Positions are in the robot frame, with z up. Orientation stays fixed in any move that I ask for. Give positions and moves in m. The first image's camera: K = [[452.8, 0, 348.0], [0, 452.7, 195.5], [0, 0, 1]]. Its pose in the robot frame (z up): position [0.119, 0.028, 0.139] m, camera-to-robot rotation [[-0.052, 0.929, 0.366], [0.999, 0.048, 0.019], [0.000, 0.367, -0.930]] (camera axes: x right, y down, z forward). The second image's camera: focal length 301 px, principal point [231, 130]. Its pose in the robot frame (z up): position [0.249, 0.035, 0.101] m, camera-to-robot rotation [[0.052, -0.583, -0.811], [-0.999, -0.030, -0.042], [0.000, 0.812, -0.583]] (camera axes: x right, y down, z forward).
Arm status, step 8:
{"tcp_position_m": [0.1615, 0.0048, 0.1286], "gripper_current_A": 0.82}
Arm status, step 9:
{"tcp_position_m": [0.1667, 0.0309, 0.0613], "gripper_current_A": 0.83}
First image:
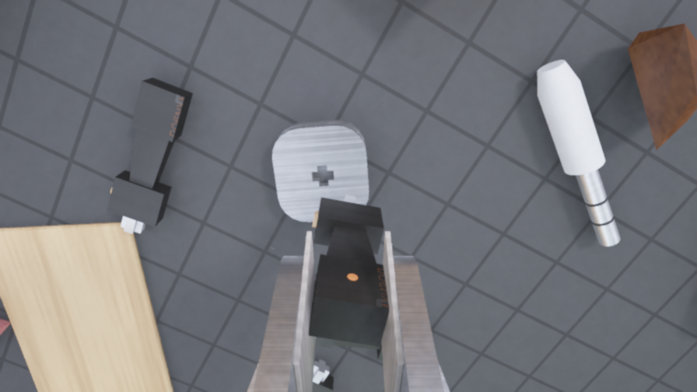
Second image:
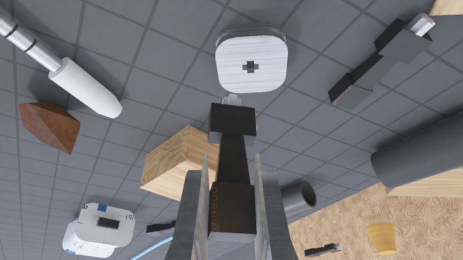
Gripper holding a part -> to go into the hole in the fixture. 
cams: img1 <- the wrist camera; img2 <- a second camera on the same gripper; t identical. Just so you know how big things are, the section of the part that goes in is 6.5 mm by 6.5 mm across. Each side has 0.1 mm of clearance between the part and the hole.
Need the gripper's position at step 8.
[0.1615, 0.0048, 0.1286]
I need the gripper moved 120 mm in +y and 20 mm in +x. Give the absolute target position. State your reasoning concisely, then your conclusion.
Now at [0.1667, 0.0309, 0.0613]
Move by [0.0200, 0.1200, 0.0000]
x: 0.1667 + 0.0200 = 0.1867
y: 0.0309 + 0.1200 = 0.1509
z: 0.0613 + 0.0000 = 0.0613
Final answer: [0.1867, 0.1509, 0.0613]
